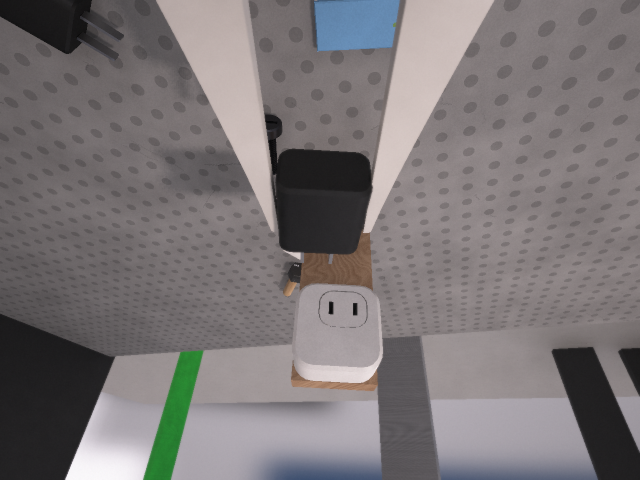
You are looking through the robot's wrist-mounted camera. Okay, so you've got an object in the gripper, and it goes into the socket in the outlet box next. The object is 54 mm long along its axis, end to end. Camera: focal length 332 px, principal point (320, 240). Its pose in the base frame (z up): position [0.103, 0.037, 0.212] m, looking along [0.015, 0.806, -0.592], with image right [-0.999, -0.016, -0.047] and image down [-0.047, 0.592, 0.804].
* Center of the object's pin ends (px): (316, 258)
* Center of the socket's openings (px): (343, 308)
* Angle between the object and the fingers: 3°
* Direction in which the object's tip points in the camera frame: [-0.06, 0.59, 0.81]
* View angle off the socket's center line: 25°
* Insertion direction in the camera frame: [-0.03, 0.59, 0.81]
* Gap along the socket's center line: 34.6 mm
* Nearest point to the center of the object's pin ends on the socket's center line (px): (349, 275)
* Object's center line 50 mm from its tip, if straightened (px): (318, 177)
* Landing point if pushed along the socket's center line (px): (315, 292)
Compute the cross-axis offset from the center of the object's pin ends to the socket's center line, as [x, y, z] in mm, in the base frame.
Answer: [-15.3, 0.1, 8.3]
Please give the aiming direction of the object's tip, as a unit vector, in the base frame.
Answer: [0.05, 1.00, 0.00]
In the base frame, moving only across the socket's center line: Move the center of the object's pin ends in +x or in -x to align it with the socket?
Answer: -x
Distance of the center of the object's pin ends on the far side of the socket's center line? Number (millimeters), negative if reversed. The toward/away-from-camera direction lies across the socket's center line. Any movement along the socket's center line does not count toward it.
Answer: 7.3
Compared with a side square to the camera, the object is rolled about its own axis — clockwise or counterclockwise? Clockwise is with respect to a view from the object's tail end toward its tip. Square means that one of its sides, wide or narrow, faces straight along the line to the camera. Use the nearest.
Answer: Counterclockwise
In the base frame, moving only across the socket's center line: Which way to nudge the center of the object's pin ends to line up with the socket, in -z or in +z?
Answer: +z
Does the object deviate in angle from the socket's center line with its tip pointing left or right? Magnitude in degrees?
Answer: Left, 2°
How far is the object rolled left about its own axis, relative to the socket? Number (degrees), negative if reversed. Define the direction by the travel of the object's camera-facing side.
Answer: -2
